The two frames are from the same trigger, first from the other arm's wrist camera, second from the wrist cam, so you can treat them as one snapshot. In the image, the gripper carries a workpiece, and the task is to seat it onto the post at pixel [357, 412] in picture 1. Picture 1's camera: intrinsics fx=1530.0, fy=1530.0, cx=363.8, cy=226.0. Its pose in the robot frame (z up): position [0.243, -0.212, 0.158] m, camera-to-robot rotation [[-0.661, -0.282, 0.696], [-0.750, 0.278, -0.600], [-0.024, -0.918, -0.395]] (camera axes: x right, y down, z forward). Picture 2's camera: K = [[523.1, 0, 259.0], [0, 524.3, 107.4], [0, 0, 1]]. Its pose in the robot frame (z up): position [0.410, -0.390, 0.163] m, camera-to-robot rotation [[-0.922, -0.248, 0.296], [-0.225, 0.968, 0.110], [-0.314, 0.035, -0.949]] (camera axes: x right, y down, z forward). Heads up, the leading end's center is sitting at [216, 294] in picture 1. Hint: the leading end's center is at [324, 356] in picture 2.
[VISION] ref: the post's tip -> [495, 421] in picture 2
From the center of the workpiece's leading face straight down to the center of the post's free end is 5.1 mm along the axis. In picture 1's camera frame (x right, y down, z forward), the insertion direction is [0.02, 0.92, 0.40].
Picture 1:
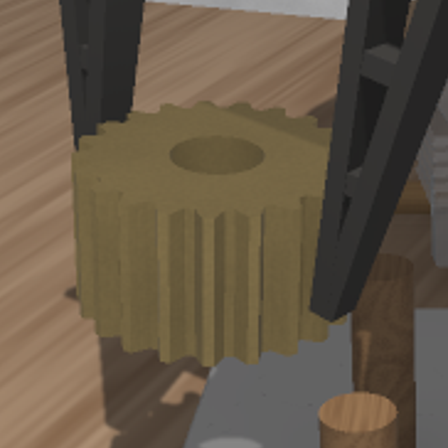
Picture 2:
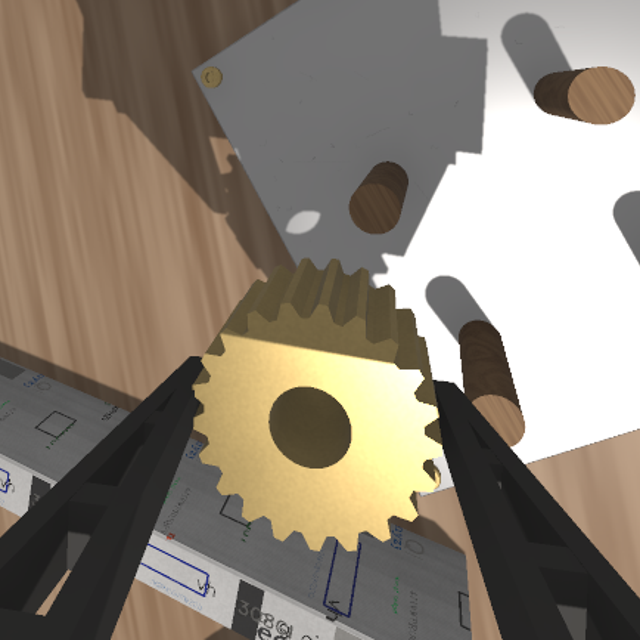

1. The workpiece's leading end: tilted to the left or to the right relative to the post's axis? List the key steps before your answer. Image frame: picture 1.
Leading end at [216, 294]
20 mm back along its center line: [216, 174]
If it were straight, that would be at [208, 171]
The difference has a component of 9.0 px to the right
At about 6.87 px/mm, that's 9.0 / 6.87 = 1.3 mm
Its back end leans asin(1.3 / 20) = 4° that way, so its leading end points to the left
Final answer: left

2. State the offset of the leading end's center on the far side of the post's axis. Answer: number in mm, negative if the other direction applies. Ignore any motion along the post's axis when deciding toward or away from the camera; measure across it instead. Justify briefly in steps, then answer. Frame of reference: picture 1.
Picture 1: leading end at [216, 294], post at [357, 412]
Picture 2: leading end at [324, 356], post at [495, 421]
Let g be the gap along the axis, d the offset away from picture 1's camera, and s the offset to the right in picture 1
s ≈ -19.4 mm
In picture 1 it looks 18.4 mm out along the axis: 0.86 g + 0.5 d + 0.03 s = 18.4
In picture 2 it looks -11.2 mm out along the axis: 0.52 g - 0.75 d - 0.41 s = -11.2
Solving: g = 5.1 mm, d = 29.1 mm
Final answer: 29.1

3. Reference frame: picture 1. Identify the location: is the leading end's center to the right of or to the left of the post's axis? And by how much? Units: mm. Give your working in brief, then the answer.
Leading end at [216, 294], post at [357, 412]
Gap along the axis ≈ 5.1 mm
Pushed straight on, it lands at [218, 324]
Its miss has a component of 134.1 px to the left
Scale that way ≈ 6.93 px/mm
Offset = 134.1 / 6.93 = 19.4 mm
Final answer: 19.4 mm left

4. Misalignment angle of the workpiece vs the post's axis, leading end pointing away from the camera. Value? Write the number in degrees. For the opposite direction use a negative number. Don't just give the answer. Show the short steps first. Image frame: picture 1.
Leading end at [216, 294]
20 mm back along its center line: [216, 174]
If it were straight, that would be at [208, 171]
The difference has a component of 3.1 px nearer to the camera
At about 2.47 px/mm, that's 3.1 / 2.47 = 1.3 mm
Its back end leans asin(1.3 / 20) = 4° that way, so its leading end points further from the camera
Final answer: 4
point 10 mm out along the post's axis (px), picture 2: [501, 455]
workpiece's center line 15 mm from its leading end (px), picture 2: [315, 398]
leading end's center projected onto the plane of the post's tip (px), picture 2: [329, 345]
